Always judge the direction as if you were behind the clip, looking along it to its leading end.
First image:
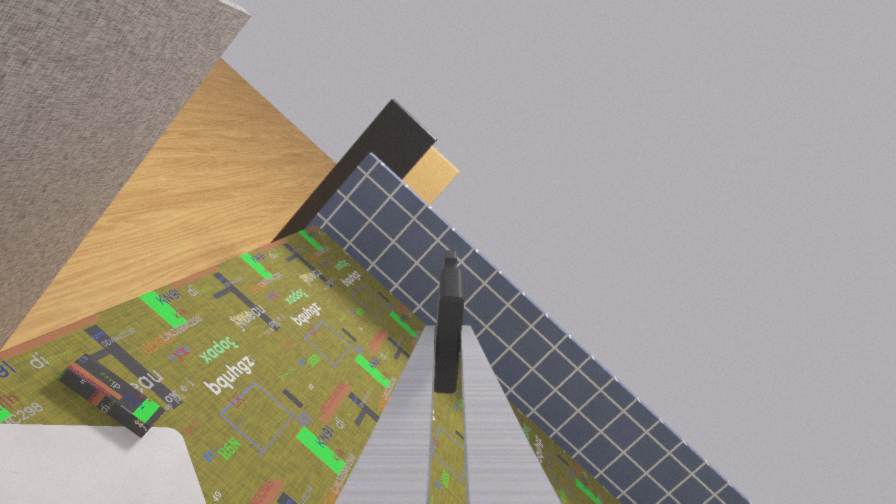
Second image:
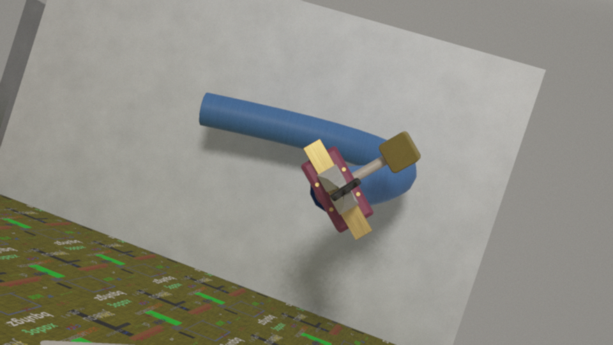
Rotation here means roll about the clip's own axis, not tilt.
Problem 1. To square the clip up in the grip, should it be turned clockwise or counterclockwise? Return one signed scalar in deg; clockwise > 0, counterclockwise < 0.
-4

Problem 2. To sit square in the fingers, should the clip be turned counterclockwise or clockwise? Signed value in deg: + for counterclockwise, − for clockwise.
4

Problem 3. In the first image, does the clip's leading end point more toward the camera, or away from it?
away
